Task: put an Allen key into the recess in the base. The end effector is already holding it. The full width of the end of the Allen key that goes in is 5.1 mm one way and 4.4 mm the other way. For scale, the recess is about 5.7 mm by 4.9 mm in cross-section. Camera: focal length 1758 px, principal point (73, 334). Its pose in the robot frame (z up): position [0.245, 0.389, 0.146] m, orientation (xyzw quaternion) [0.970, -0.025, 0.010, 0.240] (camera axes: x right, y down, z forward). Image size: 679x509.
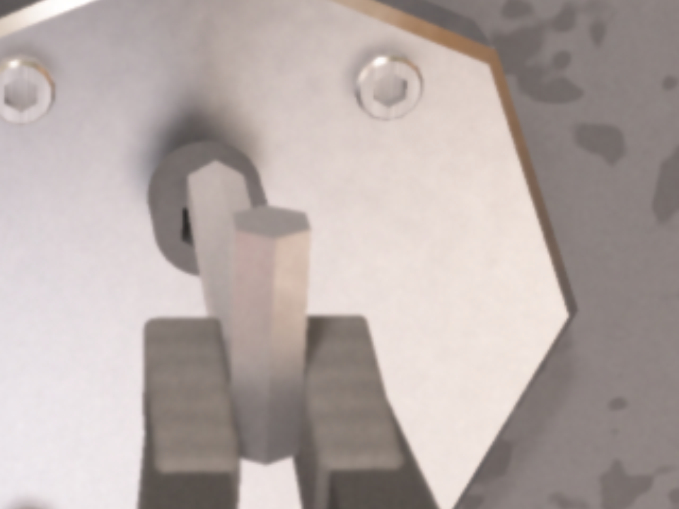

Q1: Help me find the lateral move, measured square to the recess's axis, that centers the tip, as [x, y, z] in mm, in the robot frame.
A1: [-0.1, -3.7, 0.0]
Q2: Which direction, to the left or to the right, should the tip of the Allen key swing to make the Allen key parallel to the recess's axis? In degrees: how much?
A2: Left, 1°
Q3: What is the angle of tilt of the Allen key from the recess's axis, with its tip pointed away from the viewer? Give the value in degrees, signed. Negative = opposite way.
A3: 1
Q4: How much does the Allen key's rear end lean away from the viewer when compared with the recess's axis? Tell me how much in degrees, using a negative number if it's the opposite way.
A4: -1
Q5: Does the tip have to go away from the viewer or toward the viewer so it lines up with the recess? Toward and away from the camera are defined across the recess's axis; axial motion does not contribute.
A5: Away
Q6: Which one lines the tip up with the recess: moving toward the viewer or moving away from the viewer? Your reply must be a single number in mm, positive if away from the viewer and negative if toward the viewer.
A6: 3.6
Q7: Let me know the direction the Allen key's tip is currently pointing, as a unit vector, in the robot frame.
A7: [0.02, -0.02, -1.00]
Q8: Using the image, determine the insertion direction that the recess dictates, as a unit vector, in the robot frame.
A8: [0.00, 0.00, -1.00]
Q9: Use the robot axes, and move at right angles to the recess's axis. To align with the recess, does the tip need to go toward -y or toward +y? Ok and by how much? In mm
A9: -y, 3.7 mm
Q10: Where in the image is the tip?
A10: (214, 188)
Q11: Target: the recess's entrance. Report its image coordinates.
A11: (212, 224)
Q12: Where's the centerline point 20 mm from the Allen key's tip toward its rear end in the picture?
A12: (238, 297)
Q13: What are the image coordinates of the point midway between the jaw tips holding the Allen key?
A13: (252, 364)
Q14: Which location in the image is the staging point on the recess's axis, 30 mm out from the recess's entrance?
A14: (258, 408)
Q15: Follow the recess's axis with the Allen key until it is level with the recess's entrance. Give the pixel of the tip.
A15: (213, 182)
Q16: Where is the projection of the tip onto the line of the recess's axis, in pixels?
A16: (213, 231)
